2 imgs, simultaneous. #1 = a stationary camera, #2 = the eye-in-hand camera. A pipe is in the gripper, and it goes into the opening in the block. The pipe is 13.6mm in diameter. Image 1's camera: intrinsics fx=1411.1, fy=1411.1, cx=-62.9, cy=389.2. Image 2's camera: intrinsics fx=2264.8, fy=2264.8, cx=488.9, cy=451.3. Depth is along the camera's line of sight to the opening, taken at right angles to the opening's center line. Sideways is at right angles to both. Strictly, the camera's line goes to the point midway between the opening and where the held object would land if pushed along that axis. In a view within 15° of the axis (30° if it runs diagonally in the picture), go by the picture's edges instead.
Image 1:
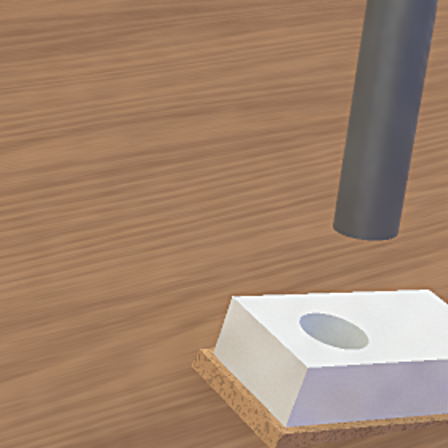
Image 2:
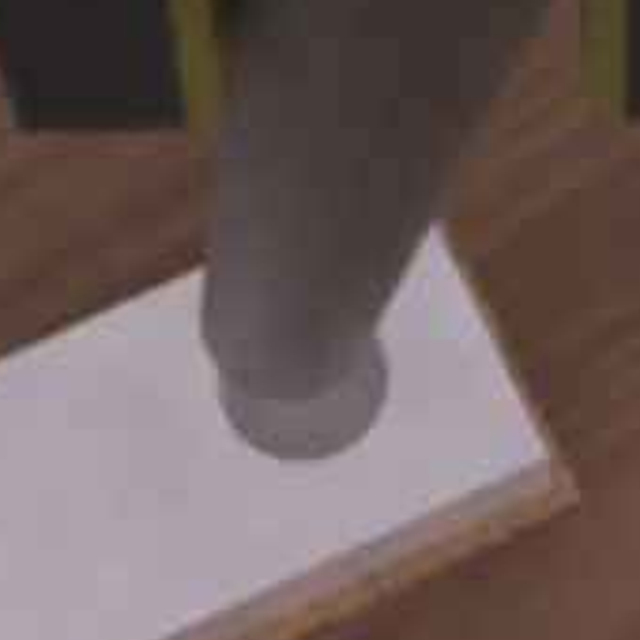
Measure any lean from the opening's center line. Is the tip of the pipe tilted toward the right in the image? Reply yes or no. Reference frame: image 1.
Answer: yes
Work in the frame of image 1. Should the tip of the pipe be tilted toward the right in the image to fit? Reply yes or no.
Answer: no
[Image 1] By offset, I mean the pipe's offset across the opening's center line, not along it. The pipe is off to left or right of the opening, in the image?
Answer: Left
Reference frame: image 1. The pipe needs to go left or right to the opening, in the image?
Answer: Right
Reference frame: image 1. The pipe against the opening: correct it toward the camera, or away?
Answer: toward the camera
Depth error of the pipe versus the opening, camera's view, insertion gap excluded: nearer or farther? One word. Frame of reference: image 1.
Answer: farther
